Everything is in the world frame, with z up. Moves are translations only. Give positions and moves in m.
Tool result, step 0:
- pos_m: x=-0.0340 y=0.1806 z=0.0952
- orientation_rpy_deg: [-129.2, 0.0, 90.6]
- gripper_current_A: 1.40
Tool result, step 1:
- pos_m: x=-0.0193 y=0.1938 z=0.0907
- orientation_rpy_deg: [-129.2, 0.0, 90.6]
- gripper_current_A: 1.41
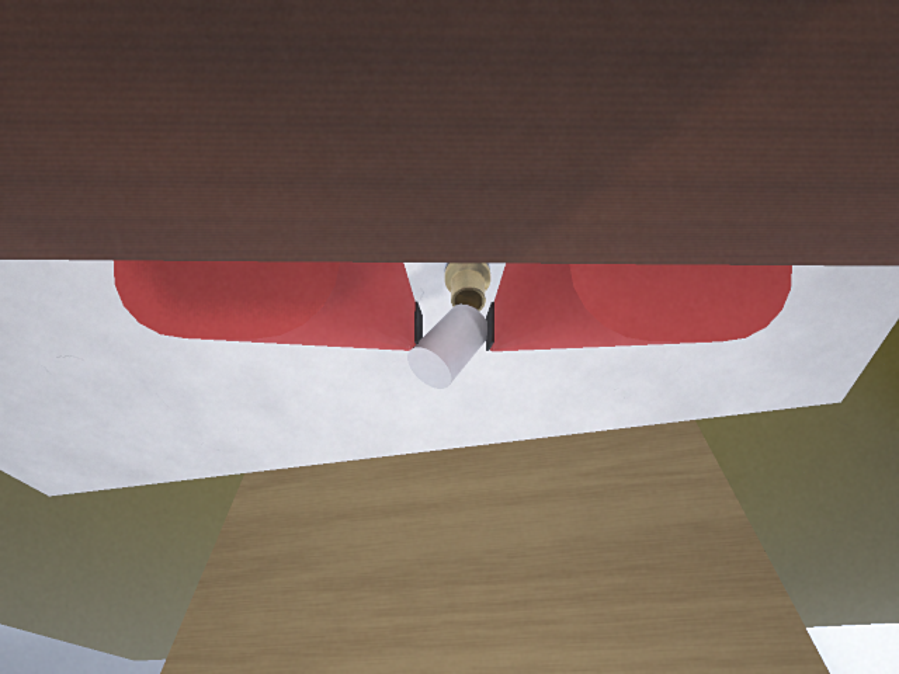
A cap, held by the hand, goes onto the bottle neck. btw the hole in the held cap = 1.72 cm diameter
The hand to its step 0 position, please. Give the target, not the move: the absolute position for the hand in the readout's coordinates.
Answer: x=-0.0340 y=0.1806 z=0.0952

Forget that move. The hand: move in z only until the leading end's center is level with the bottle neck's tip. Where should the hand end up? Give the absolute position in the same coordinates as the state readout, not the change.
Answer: x=-0.0193 y=0.1938 z=0.0777

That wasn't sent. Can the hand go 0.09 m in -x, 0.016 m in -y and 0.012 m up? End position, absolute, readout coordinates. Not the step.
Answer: x=-0.1093 y=0.1778 z=0.1027
